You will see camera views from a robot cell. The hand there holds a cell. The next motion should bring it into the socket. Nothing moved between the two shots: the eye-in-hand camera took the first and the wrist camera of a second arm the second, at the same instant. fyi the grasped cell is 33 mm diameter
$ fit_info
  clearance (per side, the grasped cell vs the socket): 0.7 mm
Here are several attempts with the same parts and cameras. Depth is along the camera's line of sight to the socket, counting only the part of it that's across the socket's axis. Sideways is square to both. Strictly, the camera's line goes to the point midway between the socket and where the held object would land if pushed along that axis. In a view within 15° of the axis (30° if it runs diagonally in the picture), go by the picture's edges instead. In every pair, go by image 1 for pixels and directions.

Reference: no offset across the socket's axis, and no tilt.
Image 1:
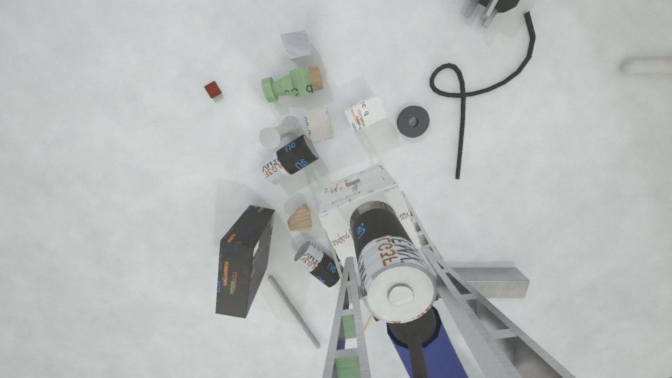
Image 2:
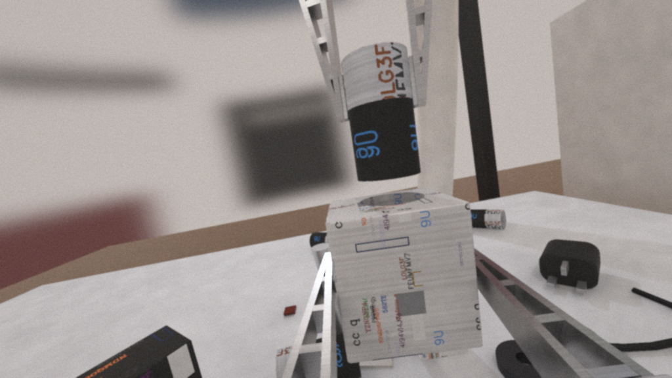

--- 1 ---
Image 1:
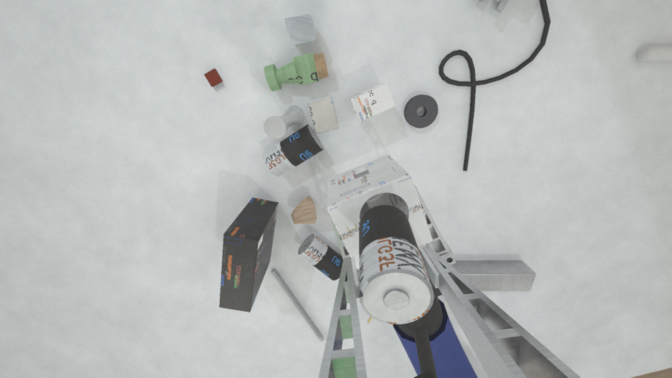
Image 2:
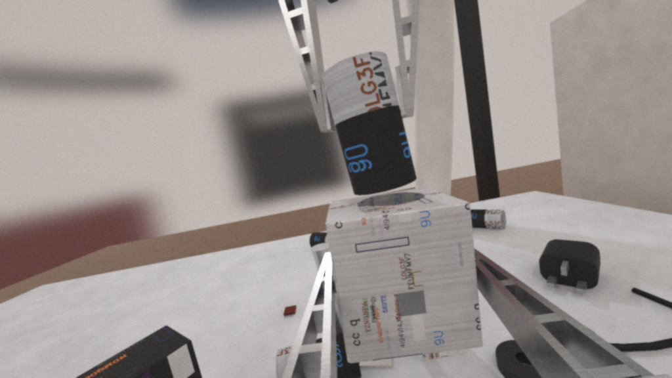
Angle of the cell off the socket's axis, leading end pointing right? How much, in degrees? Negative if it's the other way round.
7
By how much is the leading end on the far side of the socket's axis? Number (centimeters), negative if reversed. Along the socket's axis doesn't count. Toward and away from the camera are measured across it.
0.3
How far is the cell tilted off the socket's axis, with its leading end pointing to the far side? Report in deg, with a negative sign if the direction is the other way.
-1

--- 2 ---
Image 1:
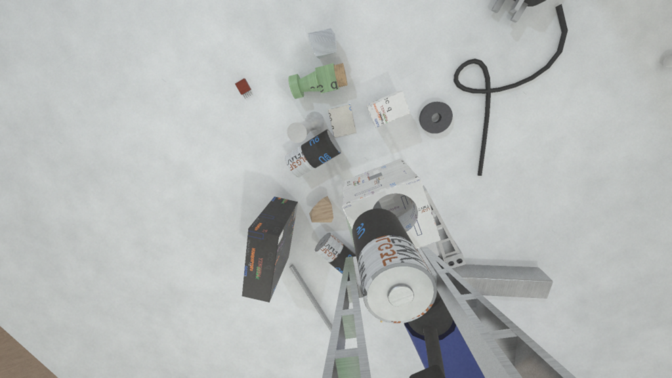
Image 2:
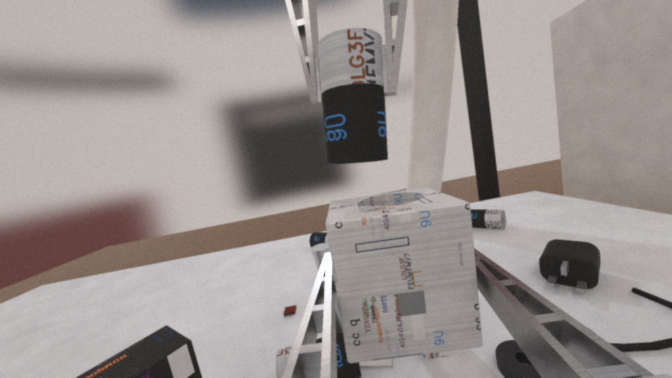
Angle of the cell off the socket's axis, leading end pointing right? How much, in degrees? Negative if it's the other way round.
-4

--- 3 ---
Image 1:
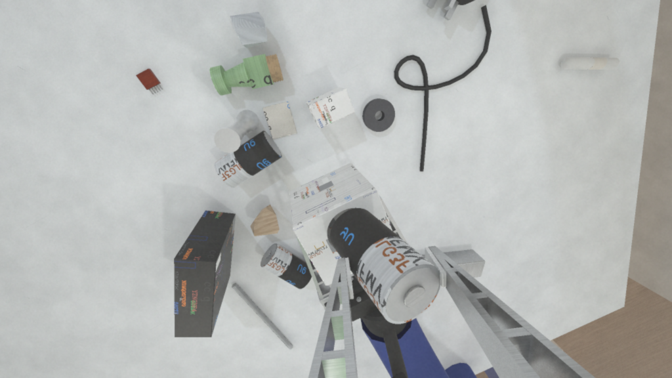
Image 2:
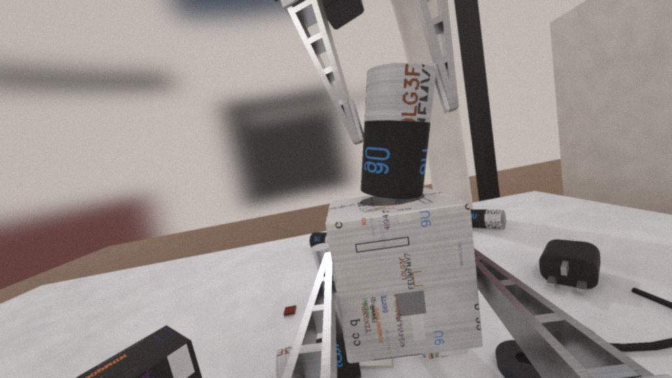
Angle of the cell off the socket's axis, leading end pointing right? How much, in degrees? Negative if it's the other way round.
-11
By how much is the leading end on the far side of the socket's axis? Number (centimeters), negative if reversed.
-0.2
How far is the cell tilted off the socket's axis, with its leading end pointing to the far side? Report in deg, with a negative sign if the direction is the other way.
-6

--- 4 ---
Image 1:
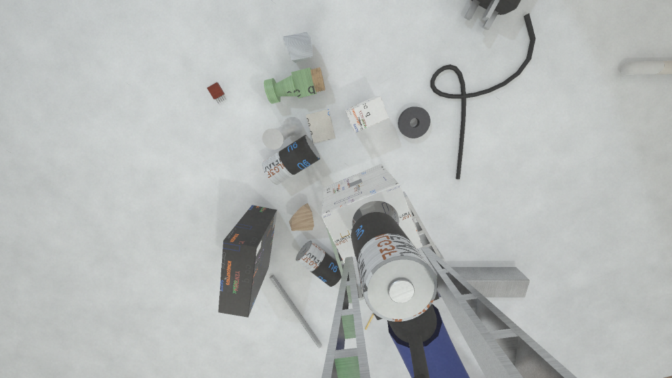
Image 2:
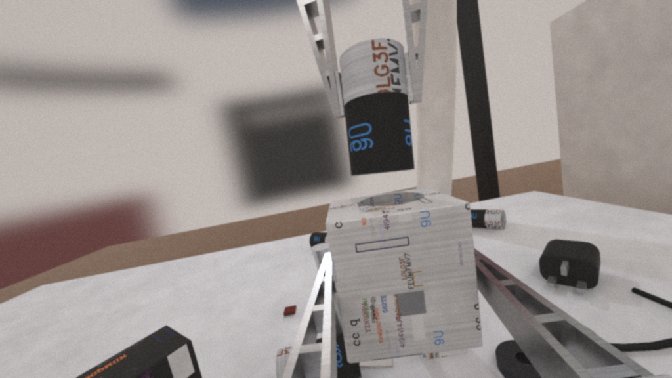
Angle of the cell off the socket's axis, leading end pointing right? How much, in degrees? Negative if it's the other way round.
-2
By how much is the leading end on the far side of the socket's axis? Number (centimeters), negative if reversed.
0.1
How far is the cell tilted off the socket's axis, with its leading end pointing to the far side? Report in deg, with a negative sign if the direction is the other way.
5

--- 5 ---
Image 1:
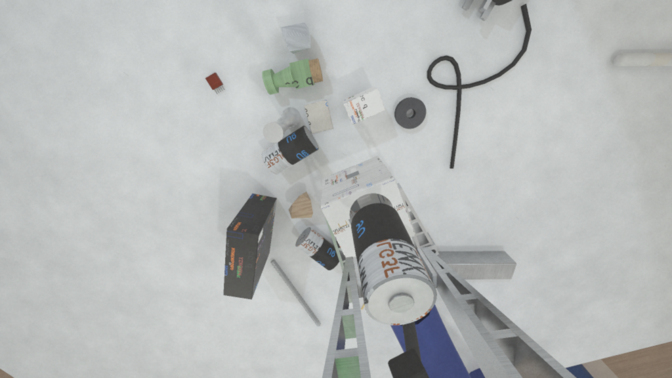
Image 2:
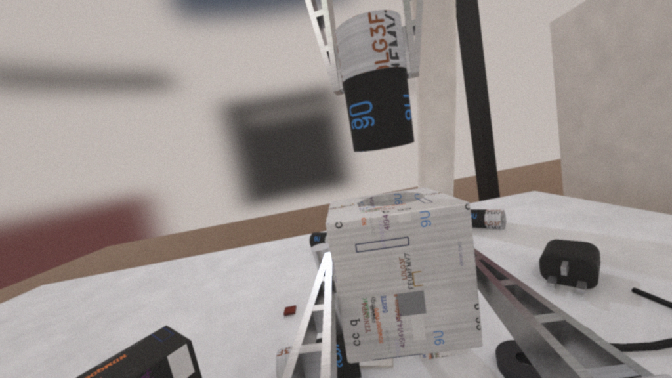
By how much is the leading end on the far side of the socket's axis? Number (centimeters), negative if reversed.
-0.7
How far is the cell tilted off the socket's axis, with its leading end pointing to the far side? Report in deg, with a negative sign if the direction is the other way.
-5
